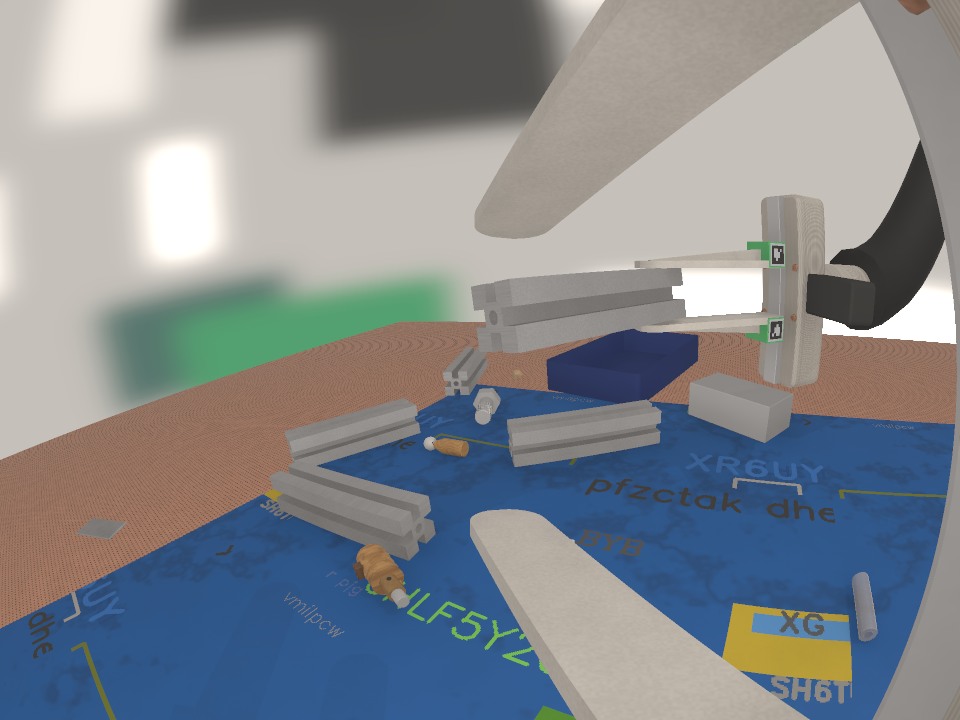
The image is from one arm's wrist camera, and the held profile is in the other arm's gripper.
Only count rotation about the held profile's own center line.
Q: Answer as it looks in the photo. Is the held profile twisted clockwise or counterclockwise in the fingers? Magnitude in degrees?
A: 7° counterclockwise

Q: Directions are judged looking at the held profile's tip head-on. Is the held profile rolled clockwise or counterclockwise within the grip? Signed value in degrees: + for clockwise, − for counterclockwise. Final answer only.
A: -7

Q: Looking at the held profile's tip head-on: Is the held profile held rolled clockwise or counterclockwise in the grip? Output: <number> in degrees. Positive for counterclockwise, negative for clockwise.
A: 7
